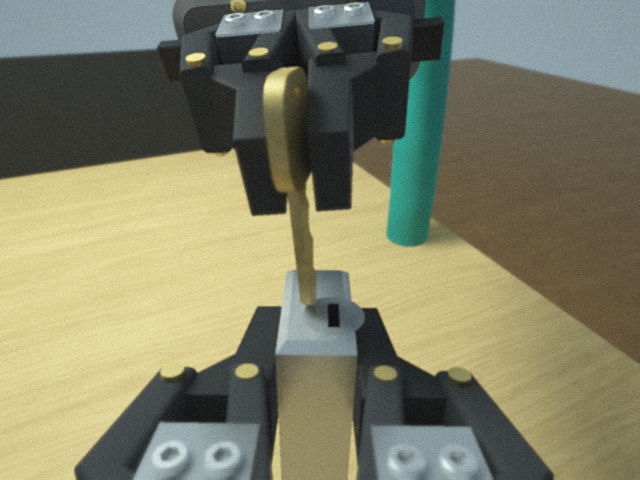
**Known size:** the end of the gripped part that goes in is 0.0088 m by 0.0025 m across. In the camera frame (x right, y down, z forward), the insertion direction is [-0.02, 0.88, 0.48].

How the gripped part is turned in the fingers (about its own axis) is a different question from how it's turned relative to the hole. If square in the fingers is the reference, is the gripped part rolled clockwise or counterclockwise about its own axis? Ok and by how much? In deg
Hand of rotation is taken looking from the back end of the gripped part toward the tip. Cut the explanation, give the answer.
clockwise, 10.1°
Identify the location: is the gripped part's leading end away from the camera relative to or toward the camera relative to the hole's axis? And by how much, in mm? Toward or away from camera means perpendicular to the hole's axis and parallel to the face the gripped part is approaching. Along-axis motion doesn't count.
away, 4 mm
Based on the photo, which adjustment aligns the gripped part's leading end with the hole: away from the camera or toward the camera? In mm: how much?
toward, 4 mm
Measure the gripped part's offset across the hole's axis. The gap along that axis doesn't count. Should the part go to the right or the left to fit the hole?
It should go to the right.
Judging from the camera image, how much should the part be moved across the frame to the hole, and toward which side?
6 mm toward the right
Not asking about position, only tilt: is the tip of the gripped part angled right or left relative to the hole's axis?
right
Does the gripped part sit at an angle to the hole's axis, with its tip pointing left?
no
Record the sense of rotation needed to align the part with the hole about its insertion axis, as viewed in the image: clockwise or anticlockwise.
anticlockwise
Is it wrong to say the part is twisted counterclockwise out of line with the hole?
Yes
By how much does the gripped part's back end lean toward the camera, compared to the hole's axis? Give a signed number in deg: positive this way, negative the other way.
-1.1
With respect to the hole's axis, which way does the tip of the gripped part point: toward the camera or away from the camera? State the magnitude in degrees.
toward, 1.1°
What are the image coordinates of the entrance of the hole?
[333, 315]
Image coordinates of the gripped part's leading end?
[310, 302]
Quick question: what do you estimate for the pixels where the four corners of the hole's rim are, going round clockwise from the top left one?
[327, 303], [338, 303], [340, 327], [327, 327]
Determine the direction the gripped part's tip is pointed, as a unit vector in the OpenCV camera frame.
[0.08, 0.89, 0.46]
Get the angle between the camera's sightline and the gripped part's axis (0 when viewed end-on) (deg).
54.6°
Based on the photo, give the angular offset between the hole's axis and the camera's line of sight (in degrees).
51.5°
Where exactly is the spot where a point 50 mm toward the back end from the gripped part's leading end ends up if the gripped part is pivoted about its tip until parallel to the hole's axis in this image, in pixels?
[311, 92]
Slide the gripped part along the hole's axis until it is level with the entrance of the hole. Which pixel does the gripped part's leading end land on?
[310, 303]
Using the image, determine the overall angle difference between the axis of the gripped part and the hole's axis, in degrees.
5.5°
